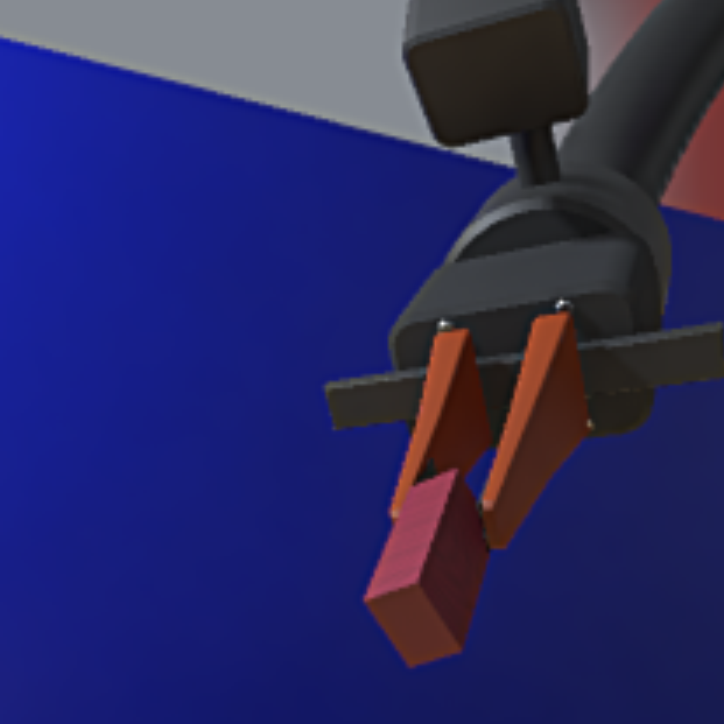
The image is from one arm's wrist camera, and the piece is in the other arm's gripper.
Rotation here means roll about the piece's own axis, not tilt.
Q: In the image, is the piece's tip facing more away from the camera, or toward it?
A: toward
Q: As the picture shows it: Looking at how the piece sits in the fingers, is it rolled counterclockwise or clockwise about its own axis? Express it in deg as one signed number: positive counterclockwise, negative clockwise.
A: 17
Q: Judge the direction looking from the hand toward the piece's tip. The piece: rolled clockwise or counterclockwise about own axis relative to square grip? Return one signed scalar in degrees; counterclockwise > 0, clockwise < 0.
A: -17
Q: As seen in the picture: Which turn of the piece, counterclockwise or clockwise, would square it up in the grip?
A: clockwise
